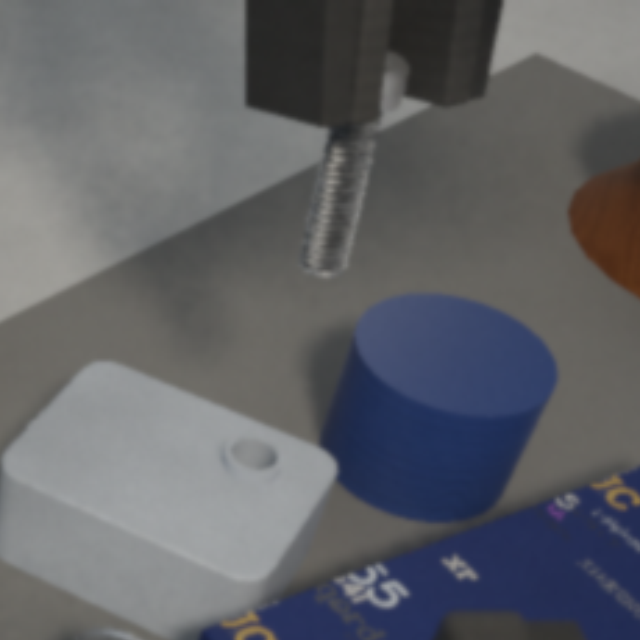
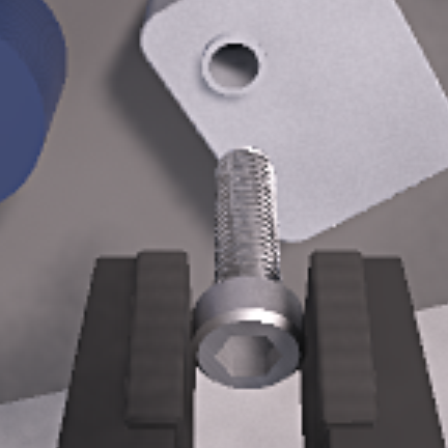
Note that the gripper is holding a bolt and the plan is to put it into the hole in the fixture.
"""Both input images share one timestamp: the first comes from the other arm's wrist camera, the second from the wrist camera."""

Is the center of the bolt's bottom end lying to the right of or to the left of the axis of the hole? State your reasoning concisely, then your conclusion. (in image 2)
Tip at (245, 169), hole at (234, 66)
Gap along the axis ≈ 44.0 mm
Pushed straight in, it lands at (238, 49)
Its miss has a component of 5.3 px right
Scale that way ≈ 5.65 px/mm
Offset = 5.3 / 5.65 = 0.9 mm
Answer: Right

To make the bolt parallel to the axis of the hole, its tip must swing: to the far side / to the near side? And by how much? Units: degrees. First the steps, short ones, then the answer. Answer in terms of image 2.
Tip at (245, 169)
30 mm back along its center line: (248, 329)
If it were straight, that would be at (254, 306)
The difference has a component of 23.4 px to the far side
At about 7.25 px/mm, that's 23.4 / 7.25 = 3.2 mm
Its back end leans asin(3.2 / 30) = 6° that way, so its tip points to the near side
Answer: 6° to the far side

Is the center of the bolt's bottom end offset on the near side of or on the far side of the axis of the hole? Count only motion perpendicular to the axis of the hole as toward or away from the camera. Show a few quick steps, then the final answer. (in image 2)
Image 2: tip at (245, 169), hole at (234, 66)
Image 1: tip at (321, 266), hole at (254, 454)
Let g be the gap along the axis, d the offset away from image 2's camera, and s the offset to the right in image 2
s ≈ 0.9 mm
In image 2 it looks 14.0 mm out along the axis: 0.38 g + 0.92 d - 0.01 s = 14.0
In image 1 it looks 32.8 mm out along the axis: 0.78 g + 0.41 d - 0.47 s = 32.8
Solving: g = 44.2 mm, d = -3.0 mm
Answer: Near side
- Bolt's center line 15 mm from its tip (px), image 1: (341, 180)
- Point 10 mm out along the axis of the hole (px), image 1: (266, 413)
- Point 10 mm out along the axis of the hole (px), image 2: (235, 88)
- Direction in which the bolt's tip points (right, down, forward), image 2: [-0.02, -0.68, 0.74]
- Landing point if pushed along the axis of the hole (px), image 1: (260, 465)

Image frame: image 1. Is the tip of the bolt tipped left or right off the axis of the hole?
Right

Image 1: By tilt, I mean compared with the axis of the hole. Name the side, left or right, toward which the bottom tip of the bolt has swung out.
right
